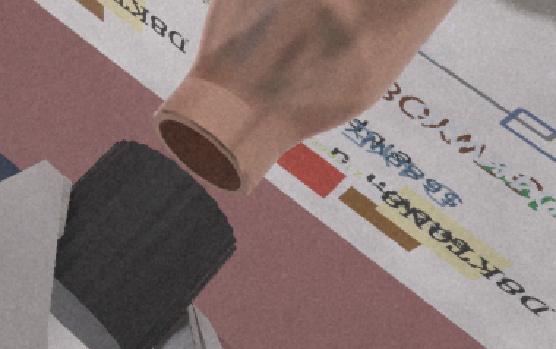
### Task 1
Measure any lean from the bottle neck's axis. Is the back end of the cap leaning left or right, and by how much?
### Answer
Left, 2°
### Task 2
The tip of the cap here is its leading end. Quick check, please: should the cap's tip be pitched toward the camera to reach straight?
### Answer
Yes
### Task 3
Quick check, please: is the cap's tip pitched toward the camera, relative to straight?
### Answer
No
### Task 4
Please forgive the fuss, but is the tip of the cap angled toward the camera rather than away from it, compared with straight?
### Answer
No
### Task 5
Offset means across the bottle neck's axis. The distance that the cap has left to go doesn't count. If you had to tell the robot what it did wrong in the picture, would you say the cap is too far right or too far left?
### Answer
I'd say it's too far right.
